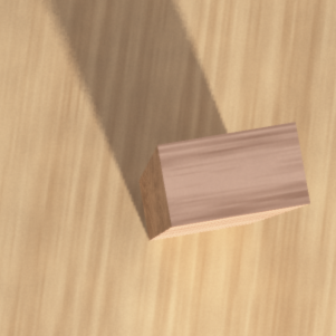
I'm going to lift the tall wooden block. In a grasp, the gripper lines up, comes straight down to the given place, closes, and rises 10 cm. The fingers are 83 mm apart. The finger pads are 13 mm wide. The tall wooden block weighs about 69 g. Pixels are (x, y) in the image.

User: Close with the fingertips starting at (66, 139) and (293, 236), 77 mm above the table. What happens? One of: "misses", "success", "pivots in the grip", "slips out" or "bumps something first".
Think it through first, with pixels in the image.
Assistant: Way in: clear.
The fingers overlap it by 28 mm from their tips.
They meet a corner or a slope.
That's too steep for friction to hold.
Answer: slips out
